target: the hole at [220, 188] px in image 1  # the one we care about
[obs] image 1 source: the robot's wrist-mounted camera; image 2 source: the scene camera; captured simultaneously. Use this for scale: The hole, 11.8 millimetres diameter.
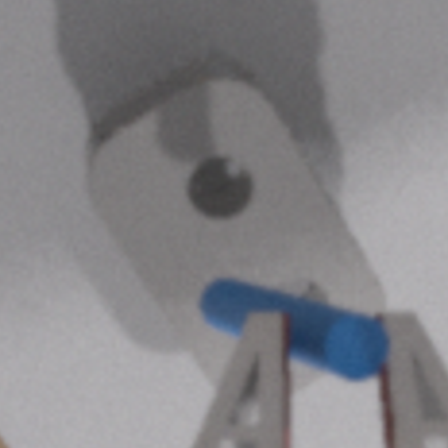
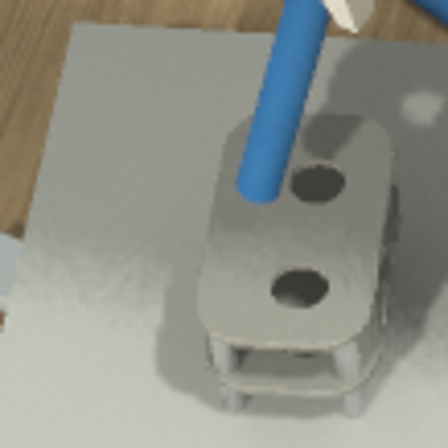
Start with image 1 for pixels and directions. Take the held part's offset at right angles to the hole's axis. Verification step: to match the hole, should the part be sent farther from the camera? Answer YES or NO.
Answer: NO

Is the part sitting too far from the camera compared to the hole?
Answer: Yes

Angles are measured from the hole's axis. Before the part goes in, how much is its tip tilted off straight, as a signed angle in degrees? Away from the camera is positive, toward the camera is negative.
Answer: +12°

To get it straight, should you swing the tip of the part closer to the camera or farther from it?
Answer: closer

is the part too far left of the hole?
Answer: yes

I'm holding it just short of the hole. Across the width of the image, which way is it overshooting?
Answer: To the left.

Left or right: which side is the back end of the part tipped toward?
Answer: Right

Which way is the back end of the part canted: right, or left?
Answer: It's canted right.

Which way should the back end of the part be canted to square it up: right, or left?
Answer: It should be canted left.
